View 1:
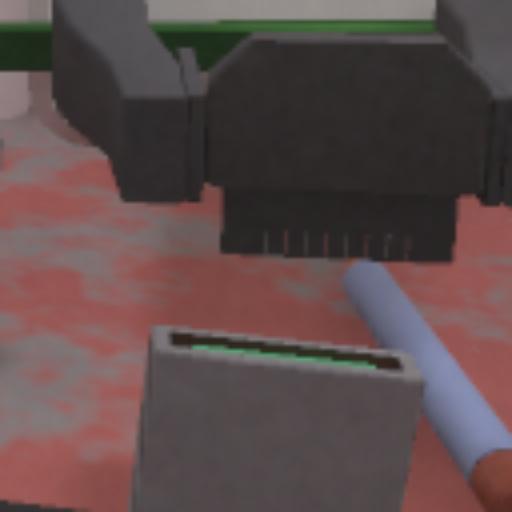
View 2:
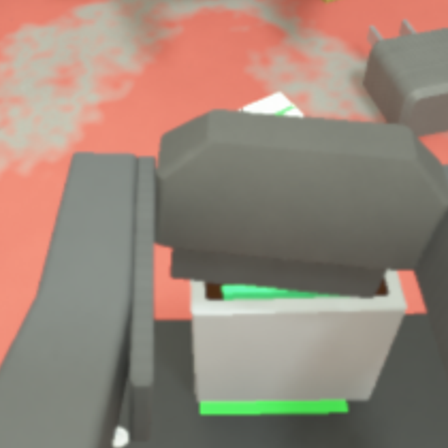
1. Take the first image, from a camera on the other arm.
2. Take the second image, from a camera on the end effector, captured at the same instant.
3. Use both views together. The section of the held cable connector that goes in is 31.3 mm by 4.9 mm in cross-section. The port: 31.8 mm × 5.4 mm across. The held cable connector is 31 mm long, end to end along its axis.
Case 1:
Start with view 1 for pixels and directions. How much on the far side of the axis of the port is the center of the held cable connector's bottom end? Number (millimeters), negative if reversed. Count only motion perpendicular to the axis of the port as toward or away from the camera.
+7.2

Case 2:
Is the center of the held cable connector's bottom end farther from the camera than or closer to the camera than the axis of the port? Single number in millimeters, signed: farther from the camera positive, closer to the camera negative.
+7.2

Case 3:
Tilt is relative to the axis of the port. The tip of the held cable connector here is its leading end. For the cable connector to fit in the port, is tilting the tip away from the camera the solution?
No

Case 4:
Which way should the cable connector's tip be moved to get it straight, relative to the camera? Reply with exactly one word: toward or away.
toward

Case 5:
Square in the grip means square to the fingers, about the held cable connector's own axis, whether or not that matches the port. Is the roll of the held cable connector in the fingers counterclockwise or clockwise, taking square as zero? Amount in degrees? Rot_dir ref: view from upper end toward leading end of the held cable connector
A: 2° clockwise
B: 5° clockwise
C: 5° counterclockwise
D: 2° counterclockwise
B

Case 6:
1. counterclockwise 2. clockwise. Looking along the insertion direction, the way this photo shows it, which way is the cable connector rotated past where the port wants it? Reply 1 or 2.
2

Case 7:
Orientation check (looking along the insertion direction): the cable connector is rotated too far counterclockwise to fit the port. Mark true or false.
False

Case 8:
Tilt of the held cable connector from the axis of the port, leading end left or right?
Right

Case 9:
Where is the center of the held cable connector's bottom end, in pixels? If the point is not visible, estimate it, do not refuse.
[334, 253]

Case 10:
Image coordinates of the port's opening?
[284, 351]

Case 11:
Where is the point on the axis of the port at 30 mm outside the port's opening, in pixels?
[316, 144]

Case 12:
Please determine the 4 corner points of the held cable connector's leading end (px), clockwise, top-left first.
[220, 243], [449, 253], [454, 265], [220, 254]

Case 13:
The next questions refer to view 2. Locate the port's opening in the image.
[294, 285]

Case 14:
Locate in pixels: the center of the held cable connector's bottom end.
[270, 276]

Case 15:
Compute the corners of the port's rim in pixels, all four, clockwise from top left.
[203, 274], [383, 269], [390, 296], [204, 301]

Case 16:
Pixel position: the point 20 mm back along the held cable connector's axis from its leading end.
[293, 192]

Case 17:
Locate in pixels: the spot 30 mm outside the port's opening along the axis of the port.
[313, 173]

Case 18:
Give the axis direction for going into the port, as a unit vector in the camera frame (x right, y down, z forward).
[0.07, 0.68, 0.73]

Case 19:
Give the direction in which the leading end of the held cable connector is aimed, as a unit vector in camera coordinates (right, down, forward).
[-0.02, 0.70, 0.71]

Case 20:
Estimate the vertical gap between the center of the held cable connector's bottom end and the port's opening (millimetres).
13.0

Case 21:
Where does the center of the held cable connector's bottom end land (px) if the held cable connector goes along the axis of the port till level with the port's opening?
[265, 317]

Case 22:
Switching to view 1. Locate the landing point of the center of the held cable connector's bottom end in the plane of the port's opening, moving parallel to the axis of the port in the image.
[320, 339]
